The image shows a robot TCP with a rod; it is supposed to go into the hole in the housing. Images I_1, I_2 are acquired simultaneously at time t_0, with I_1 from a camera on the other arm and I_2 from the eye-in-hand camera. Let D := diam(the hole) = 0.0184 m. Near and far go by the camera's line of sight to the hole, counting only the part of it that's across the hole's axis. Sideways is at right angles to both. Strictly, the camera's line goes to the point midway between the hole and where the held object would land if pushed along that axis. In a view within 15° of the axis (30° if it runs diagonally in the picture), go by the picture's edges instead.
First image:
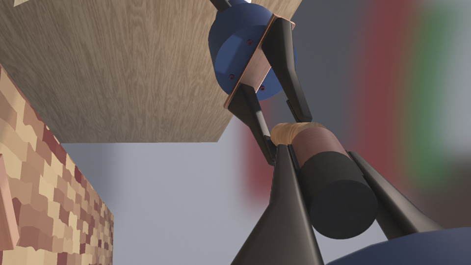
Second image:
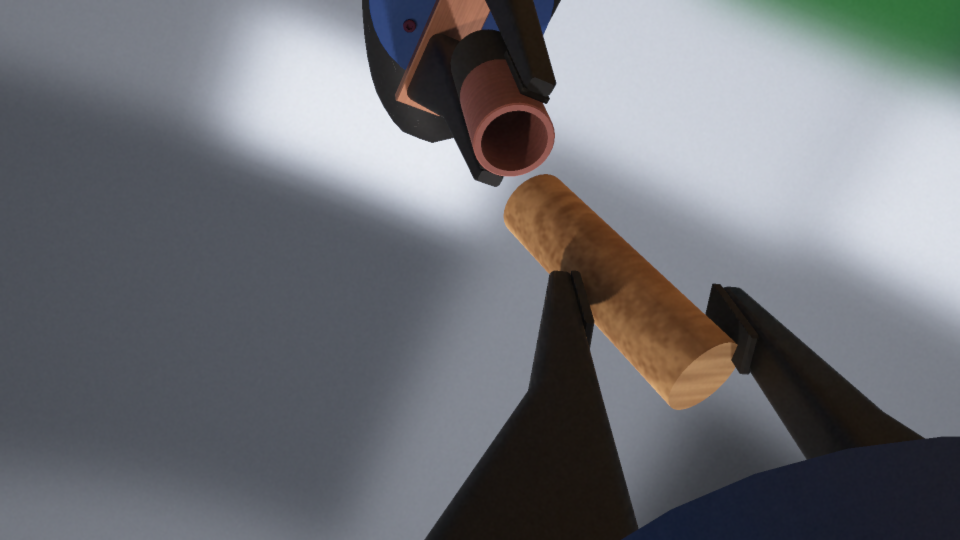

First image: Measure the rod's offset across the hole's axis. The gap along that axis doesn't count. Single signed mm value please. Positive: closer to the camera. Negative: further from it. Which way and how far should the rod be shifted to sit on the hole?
5.1
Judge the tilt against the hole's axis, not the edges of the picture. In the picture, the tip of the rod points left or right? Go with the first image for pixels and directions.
right
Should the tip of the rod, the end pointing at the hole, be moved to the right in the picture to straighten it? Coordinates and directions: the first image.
No
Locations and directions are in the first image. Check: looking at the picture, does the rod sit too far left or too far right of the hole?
Too far right
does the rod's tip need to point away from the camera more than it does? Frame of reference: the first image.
yes
